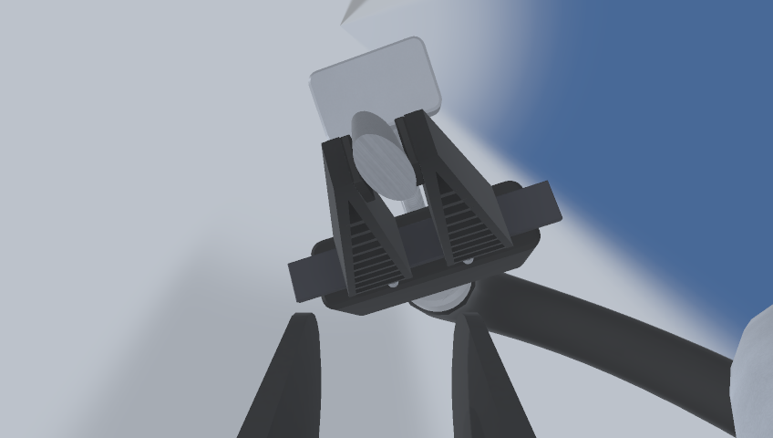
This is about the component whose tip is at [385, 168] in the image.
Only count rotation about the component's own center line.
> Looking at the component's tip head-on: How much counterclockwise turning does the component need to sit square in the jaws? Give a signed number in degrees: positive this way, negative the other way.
-22

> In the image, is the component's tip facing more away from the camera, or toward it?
Toward

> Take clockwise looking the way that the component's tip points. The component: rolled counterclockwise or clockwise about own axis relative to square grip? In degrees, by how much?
22 degrees clockwise

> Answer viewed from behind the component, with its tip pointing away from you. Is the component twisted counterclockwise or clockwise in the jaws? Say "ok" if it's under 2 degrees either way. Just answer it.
Clockwise
